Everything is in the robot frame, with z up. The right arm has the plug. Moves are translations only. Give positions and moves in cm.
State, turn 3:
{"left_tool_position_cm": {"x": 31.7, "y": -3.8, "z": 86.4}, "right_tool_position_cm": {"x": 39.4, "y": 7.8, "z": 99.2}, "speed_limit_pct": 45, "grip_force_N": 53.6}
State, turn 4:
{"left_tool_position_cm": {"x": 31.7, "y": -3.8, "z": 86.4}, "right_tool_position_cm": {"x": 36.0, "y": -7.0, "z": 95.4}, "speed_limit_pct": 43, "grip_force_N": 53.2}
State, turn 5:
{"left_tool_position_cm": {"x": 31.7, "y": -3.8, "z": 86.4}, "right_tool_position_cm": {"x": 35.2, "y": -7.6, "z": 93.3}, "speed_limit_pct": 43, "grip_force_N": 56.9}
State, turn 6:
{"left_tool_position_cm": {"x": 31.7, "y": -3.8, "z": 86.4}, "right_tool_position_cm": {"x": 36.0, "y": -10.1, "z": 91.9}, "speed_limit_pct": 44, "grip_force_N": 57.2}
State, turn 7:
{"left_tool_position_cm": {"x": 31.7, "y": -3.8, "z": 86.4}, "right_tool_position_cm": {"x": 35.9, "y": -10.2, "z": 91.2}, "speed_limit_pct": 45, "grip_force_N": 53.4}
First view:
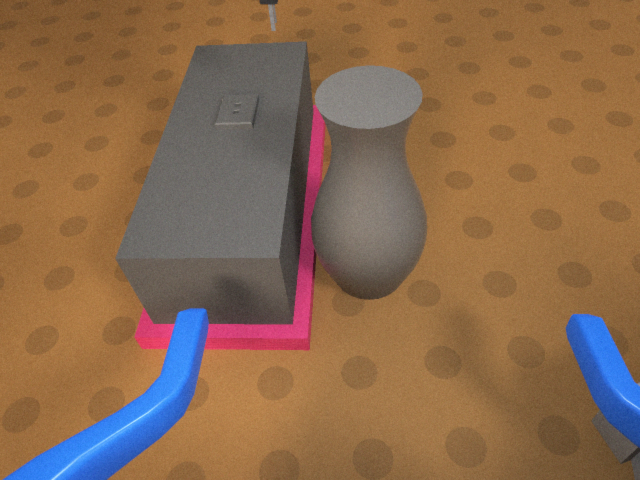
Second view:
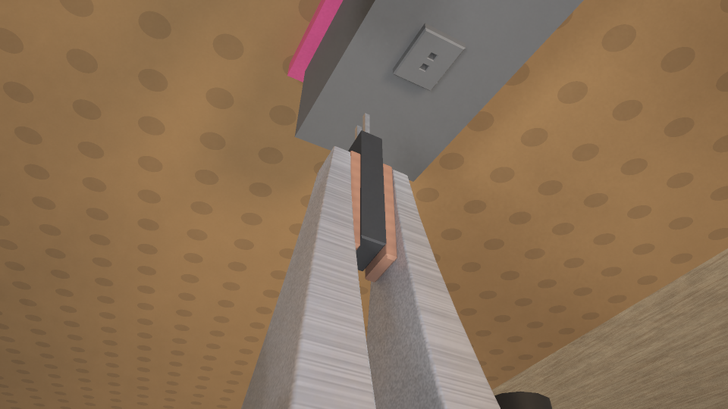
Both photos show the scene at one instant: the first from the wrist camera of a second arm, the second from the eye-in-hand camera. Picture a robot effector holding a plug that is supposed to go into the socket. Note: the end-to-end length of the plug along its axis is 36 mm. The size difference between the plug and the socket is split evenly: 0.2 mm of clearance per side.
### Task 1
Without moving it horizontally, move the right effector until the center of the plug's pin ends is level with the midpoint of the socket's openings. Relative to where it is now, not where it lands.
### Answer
{"x": 0.0, "y": 0.0, "z": -2.2}

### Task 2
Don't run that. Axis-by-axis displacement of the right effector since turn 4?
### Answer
{"x": -0.1, "y": -3.2, "z": -4.2}

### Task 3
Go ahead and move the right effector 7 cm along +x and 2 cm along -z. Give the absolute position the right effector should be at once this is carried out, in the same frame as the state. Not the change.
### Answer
{"x": 42.9, "y": -10.2, "z": 89.2}
